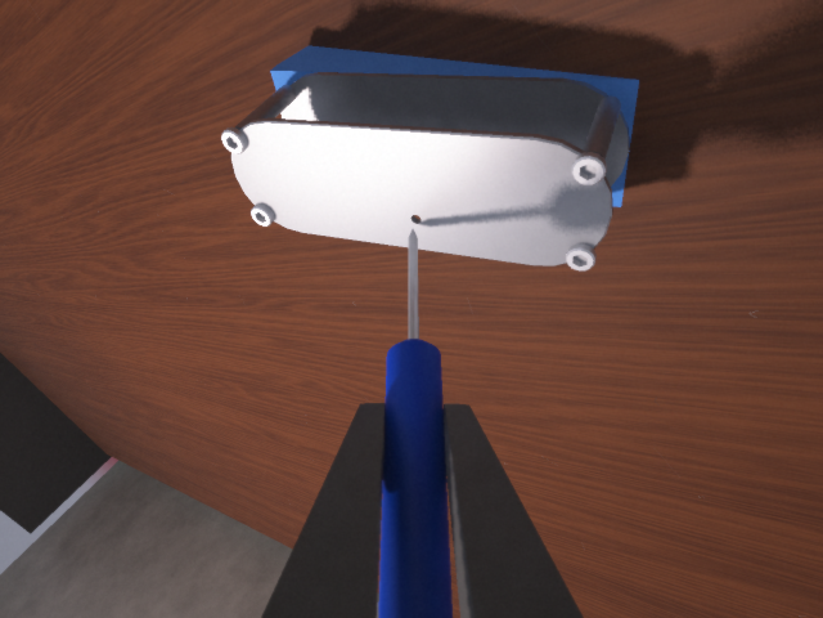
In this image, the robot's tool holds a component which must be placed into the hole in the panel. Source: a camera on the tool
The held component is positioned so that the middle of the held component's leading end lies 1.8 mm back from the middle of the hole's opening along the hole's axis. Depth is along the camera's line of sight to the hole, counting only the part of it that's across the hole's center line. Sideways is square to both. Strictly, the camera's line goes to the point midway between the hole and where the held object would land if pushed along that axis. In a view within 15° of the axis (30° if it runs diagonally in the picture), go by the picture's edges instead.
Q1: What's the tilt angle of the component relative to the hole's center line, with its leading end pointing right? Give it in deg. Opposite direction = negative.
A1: -20
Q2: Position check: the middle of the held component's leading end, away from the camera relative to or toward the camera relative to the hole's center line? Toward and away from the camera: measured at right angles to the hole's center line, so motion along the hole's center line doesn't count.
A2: Away
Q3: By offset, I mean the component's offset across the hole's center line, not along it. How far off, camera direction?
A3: 1.8 mm too far from the camera.
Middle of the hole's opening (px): (416, 219)
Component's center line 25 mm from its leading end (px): (413, 302)
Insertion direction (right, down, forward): [0.37, -0.69, 0.62]
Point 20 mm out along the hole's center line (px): (384, 270)
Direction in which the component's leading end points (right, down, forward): [0.00, -0.75, 0.66]
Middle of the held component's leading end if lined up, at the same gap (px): (413, 223)
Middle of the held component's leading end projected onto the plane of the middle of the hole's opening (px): (415, 225)
